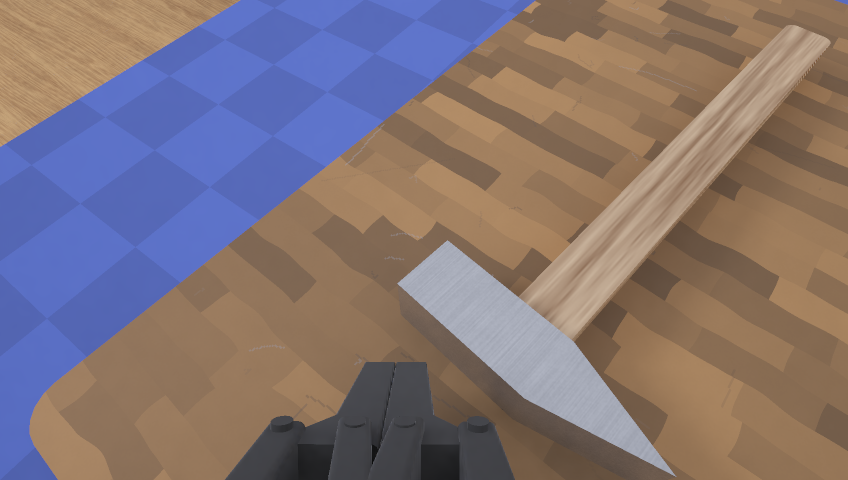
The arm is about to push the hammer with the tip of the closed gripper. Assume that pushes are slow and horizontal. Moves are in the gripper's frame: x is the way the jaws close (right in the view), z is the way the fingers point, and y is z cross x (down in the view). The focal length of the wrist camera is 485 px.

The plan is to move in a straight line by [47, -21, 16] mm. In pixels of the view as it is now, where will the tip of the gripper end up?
[538, 311]

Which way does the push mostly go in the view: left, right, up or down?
right

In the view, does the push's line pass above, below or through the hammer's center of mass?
Through it

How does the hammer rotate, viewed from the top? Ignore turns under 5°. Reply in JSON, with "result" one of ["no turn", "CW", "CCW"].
{"result": "no turn"}
